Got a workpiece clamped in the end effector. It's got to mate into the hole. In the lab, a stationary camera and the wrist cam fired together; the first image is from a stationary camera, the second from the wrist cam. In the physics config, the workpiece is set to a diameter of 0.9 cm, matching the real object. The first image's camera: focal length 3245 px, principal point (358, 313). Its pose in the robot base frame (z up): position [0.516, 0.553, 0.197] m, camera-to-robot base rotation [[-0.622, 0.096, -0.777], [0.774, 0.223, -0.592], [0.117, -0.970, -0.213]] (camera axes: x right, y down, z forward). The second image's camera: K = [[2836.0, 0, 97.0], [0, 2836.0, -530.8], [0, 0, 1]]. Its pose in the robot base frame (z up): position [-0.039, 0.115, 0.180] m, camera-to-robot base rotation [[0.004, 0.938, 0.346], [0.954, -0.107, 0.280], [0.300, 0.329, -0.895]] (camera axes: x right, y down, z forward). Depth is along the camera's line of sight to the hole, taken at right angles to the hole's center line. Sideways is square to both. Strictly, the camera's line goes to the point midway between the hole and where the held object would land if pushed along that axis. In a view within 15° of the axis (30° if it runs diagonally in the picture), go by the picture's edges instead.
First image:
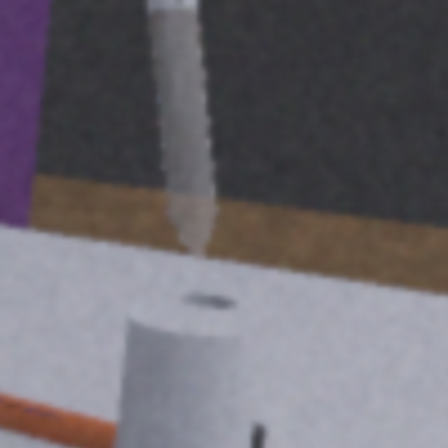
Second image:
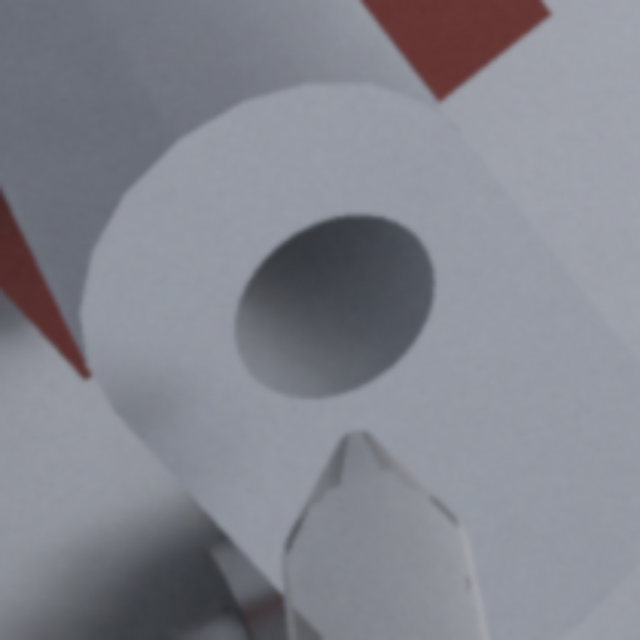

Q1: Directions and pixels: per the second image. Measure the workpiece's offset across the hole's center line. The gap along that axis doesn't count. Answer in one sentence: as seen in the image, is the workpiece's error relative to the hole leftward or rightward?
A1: Its error is leftward.
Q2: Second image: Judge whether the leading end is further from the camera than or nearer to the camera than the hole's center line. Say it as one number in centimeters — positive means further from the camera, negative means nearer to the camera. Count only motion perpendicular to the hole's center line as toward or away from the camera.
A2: 0.09
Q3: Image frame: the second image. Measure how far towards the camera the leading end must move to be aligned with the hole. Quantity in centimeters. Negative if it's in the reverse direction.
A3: 0.09
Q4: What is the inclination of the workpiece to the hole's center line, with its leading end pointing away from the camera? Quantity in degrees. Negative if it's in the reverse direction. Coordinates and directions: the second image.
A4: 8.5
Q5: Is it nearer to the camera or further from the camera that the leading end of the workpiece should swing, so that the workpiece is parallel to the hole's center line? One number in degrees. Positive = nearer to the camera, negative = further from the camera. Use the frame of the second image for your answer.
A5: 8.5
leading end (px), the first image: (197, 256)
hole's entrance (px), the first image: (207, 301)
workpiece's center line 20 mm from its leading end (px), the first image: (186, 151)
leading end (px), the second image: (358, 449)
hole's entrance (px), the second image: (335, 307)
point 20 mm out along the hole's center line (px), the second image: (497, 563)
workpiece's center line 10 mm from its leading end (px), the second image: (380, 589)
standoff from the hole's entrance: 0.84 cm
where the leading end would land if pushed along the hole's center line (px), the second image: (297, 347)
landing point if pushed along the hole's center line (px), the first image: (192, 299)
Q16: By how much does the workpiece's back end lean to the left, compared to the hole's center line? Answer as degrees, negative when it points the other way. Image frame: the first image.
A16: 11.8
